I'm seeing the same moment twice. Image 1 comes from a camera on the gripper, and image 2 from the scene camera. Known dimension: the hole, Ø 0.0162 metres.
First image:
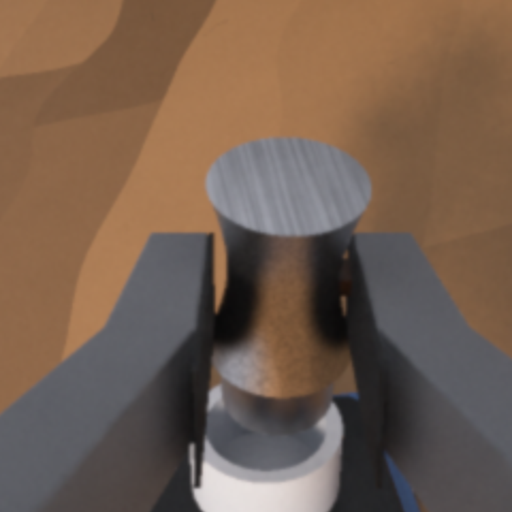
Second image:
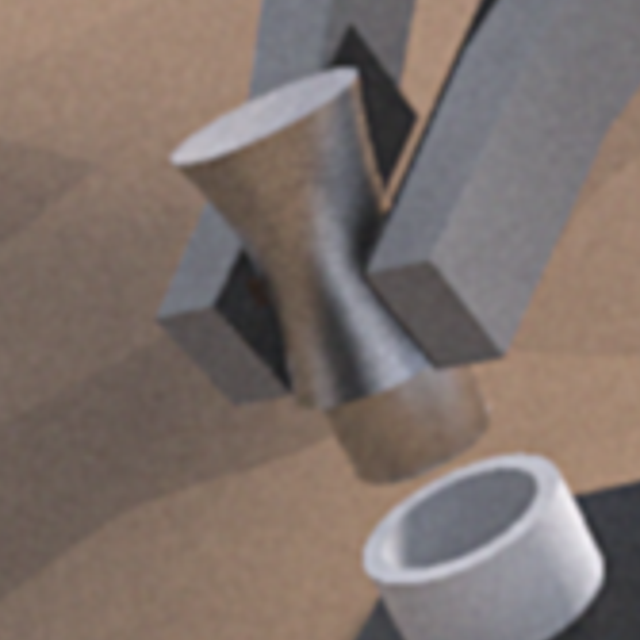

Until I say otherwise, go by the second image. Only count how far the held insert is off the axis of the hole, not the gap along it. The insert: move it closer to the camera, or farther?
Closer
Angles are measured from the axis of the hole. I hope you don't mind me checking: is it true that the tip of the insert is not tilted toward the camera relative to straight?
No
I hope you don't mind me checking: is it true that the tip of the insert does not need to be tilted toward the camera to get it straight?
Yes
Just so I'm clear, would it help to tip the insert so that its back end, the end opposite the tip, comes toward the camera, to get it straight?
Yes
